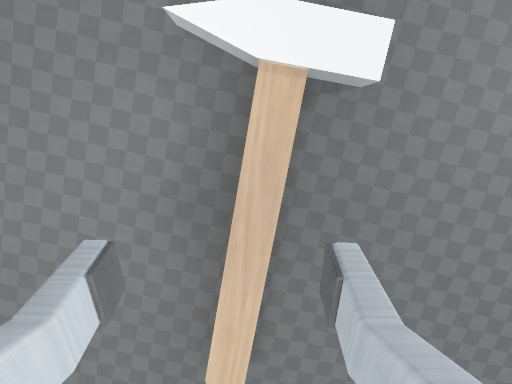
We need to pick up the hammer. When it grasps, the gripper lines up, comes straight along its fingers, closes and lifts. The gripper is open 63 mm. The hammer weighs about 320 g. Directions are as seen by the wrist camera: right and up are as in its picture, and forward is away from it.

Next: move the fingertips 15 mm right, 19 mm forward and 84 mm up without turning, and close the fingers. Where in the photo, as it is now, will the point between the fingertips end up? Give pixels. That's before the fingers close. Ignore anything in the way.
(268, 28)

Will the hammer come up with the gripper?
No
